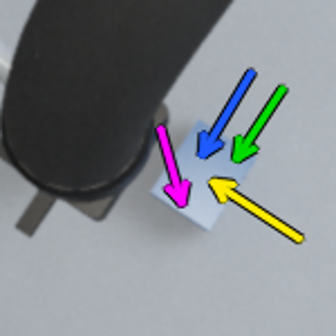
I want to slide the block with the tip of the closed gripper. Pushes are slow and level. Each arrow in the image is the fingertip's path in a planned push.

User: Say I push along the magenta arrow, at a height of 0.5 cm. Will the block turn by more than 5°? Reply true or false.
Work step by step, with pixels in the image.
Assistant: The push goes from (160, 128) to (182, 202).
In the image, it goes mostly down.
The center of mass is at (203, 176).
The push's line passes left of the center of mass.
Pushing down, left of the center of mass, turns it counterclockwise.
Answer: true
